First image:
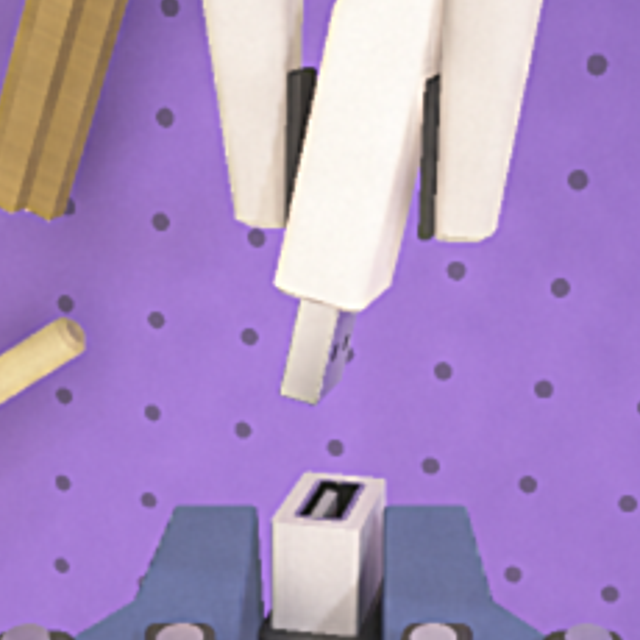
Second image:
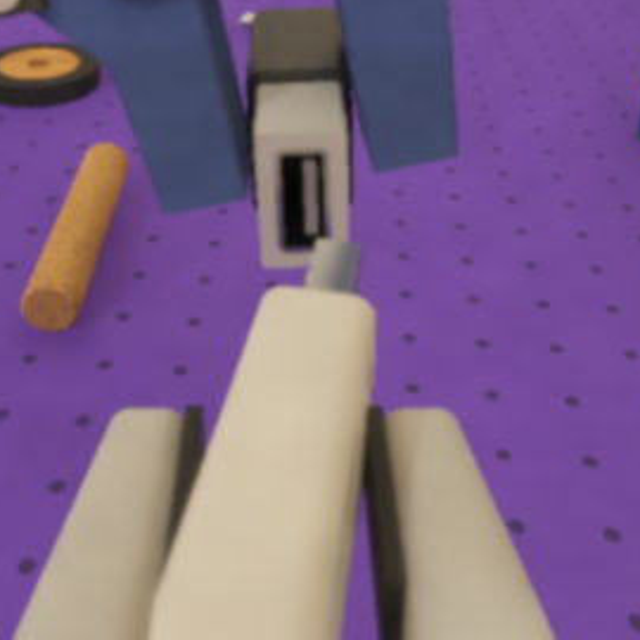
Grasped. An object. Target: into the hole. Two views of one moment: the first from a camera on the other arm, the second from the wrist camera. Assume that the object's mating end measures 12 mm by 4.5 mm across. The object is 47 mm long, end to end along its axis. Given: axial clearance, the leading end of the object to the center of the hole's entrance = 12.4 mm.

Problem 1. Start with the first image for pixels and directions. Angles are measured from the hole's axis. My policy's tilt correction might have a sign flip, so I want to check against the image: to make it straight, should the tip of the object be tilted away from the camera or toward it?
The tip should be tilted toward the camera.

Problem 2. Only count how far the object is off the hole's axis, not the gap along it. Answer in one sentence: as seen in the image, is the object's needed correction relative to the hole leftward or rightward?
Its needed correction is rightward.

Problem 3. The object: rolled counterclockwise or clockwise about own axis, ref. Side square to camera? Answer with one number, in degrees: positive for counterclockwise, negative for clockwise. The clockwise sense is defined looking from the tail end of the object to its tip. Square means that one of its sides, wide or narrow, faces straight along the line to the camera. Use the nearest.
-11

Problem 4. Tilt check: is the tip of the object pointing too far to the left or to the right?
left

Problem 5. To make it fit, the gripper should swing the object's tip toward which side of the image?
Right

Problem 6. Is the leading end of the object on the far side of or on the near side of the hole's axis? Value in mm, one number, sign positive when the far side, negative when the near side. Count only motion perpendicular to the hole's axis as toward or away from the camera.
3

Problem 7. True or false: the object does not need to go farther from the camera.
True

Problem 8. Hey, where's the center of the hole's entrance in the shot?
(331, 499)

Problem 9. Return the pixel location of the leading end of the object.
(310, 388)

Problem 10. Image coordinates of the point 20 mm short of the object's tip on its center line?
(350, 218)

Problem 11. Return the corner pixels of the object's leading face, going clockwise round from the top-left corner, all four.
(278, 395), (305, 370), (341, 381), (316, 407)

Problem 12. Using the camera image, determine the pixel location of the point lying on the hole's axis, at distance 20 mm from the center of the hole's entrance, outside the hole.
(335, 331)

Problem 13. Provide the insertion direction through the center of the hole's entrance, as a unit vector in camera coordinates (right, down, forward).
[-0.04, 0.93, 0.37]

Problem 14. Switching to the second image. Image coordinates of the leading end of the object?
(338, 289)

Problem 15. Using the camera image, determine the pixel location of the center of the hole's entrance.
(303, 201)

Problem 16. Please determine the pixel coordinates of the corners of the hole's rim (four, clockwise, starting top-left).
(279, 154), (323, 152), (325, 247), (283, 248)

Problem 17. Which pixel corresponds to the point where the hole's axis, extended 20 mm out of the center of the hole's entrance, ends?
(307, 316)

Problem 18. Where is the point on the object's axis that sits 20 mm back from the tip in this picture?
(301, 439)

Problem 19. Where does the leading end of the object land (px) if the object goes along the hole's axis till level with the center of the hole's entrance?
(332, 221)

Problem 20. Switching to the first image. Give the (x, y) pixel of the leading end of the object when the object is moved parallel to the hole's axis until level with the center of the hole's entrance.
(309, 489)

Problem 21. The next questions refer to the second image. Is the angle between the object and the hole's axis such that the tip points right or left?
right
